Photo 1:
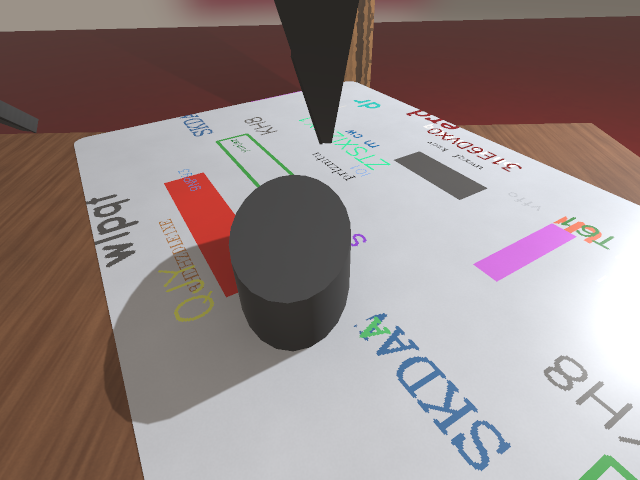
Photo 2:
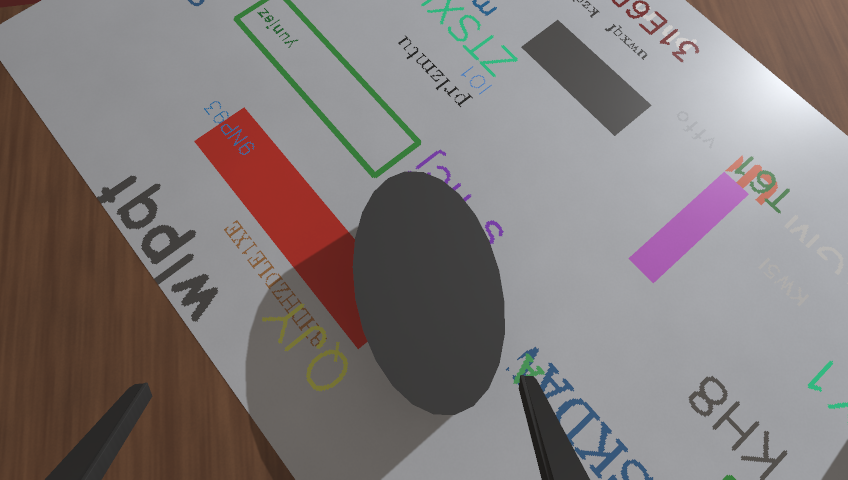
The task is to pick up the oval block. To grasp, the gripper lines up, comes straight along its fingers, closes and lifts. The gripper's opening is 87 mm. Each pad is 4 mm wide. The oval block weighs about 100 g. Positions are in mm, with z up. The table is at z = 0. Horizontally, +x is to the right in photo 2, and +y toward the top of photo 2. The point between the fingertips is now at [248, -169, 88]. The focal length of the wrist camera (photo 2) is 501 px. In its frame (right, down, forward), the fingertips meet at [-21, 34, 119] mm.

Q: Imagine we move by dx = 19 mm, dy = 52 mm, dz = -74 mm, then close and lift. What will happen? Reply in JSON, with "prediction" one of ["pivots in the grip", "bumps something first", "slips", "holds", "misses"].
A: {"prediction": "holds"}

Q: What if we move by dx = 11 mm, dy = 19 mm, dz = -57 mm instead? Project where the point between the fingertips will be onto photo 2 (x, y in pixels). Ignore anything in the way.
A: [395, 331]

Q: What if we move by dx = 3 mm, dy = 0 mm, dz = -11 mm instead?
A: [354, 385]

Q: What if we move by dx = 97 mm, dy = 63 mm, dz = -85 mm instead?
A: [597, 235]

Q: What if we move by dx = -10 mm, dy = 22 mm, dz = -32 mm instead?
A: [324, 312]
